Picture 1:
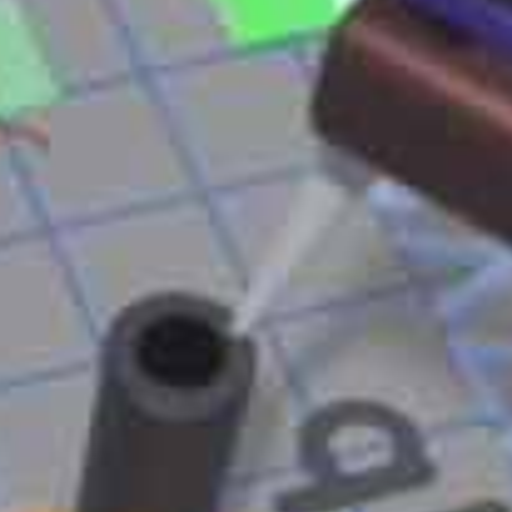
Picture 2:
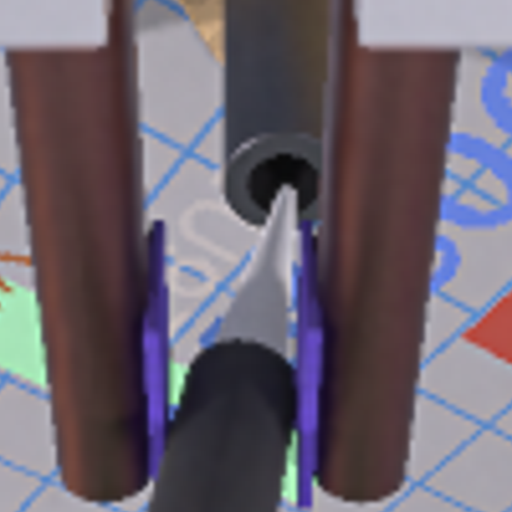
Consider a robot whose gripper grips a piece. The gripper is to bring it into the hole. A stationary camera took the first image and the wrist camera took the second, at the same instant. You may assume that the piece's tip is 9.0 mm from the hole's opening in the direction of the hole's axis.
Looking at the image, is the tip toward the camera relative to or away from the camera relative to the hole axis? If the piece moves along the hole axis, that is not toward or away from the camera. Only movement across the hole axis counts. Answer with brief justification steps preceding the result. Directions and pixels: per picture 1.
Picture 1: tip at [239, 328], hole at [181, 351]
Picture 2: tip at [287, 192], hole at [284, 185]
Let g be the gap along the axis, d the offset away from picture 1's camera, and s the offset to the right in picture 1
s ≈ 5.2 mm
In picture 1 it looks 3.5 mm out along the axis: 0.6 g + 0.8 d - 0.01 s = 3.5
In picture 2 it looks 0.4 mm across the axis (right is positive): -0.94 d - 0.35 s = 0.4
Solving: g = 9.1 mm, d = -2.4 mm
=> Toward
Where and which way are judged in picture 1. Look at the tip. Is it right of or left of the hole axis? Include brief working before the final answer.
Tip at [239, 328], hole at [181, 351]
Gap along the axis ≈ 9.0 mm
Pushed straight in, it lands at [226, 380]
Its miss has a component of 50.3 px right
Scale that way ≈ 9.75 px/mm
Offset = 50.3 / 9.75 = 5.2 mm
=> Right
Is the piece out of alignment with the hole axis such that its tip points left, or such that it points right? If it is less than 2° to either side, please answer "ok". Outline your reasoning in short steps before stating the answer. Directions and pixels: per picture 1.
Tip at [239, 328]
20 mm back along its center line: [319, 206]
If it were straight, that would be at [270, 199]
The difference has a component of 49.1 px right
At about 10.73 px/mm, that's 49.1 / 10.73 = 4.6 mm
Its rear end leans asin(4.6 / 20) = 13° that way, so its tip points left
=> Left
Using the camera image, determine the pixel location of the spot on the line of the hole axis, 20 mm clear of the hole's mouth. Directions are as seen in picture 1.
[207, 229]
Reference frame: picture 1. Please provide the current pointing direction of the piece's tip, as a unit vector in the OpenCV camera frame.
[-0.25, 0.51, 0.82]
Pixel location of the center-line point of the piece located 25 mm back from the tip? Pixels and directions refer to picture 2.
[263, 294]
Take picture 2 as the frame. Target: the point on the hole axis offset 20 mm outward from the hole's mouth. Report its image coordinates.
[287, 287]
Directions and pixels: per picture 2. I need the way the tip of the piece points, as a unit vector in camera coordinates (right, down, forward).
[0.13, -0.61, 0.78]
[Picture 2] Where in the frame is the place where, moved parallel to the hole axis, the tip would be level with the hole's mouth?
[285, 149]
